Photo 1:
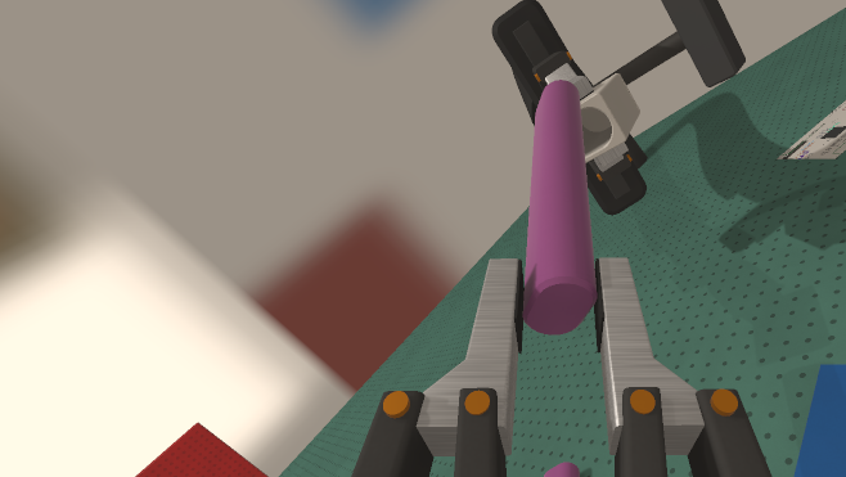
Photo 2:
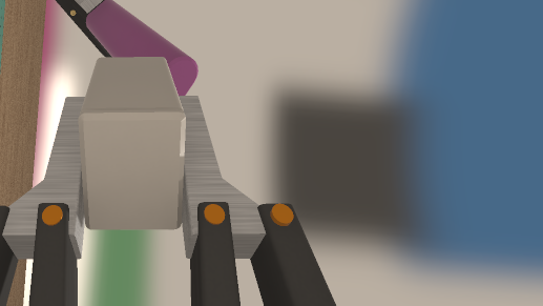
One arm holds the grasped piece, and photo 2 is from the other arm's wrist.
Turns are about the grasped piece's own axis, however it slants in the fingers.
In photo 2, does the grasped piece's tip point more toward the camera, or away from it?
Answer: toward

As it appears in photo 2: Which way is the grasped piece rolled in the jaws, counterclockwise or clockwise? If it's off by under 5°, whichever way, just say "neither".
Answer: counterclockwise
